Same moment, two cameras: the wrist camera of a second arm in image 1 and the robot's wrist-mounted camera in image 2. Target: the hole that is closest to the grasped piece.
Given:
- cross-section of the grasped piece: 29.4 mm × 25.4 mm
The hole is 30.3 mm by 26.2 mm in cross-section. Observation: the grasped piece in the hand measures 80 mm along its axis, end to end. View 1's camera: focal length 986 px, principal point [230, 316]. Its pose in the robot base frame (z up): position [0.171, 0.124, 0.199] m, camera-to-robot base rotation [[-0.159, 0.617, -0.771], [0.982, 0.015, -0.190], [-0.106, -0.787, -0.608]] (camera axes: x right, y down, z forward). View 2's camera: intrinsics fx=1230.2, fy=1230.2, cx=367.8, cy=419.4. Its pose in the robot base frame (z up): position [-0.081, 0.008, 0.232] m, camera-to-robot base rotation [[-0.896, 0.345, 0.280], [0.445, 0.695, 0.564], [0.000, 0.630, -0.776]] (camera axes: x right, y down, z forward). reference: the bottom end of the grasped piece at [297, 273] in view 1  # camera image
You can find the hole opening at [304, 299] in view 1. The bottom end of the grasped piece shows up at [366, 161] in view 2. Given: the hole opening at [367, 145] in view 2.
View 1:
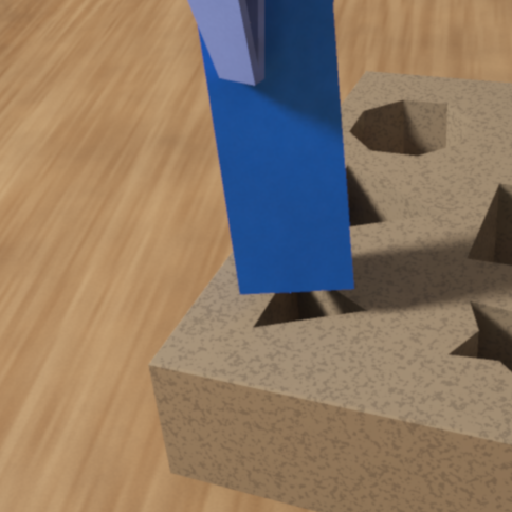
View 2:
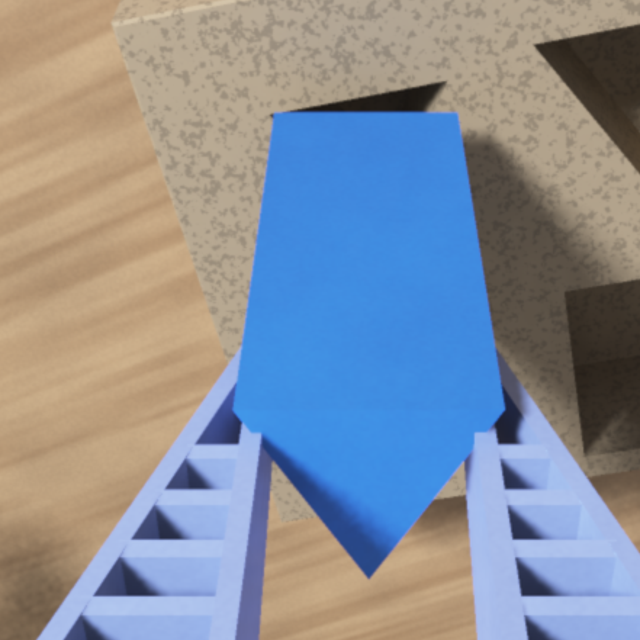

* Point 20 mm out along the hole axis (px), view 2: [367, 203]
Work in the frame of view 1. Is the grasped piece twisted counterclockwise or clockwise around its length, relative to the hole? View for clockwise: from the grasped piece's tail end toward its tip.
Clockwise
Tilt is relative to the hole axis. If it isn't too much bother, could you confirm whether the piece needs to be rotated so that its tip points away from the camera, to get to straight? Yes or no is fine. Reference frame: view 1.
Yes
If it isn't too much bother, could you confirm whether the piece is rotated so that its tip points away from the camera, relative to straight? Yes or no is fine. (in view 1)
No
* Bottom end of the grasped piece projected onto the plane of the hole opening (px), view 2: [366, 138]
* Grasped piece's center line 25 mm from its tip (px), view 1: [288, 189]
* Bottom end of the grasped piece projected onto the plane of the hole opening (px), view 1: [300, 298]
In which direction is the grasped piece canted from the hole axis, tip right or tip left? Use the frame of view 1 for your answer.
Right
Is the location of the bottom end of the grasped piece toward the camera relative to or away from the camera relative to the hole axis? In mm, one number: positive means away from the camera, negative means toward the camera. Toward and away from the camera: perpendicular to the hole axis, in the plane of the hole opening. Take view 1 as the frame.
0.5
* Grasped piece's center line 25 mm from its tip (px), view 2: [366, 234]
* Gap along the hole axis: 8.4 mm
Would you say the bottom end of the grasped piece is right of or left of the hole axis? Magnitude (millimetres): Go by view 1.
1.2 mm left
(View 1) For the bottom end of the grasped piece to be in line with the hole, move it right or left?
Right
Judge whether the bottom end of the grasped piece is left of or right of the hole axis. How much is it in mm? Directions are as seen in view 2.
0.3 mm left
